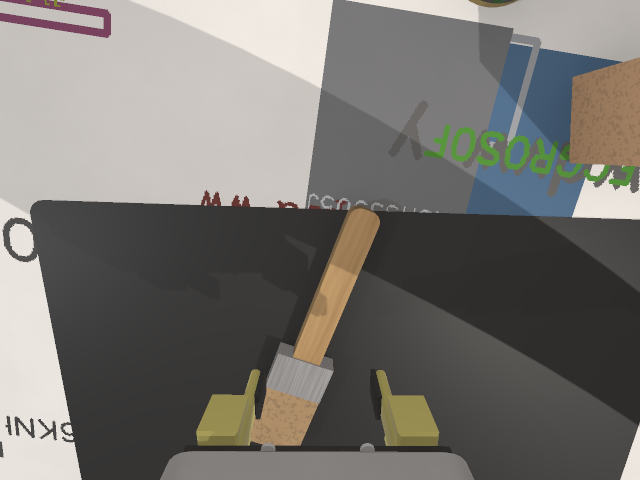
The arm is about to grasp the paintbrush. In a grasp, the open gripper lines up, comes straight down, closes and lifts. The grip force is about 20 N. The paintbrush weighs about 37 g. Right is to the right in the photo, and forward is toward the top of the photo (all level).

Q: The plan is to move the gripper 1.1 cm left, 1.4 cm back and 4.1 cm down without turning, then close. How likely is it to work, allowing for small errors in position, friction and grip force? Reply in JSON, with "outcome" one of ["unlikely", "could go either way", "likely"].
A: {"outcome": "could go either way"}

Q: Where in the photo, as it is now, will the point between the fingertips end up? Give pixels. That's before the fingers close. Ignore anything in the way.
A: [301, 355]
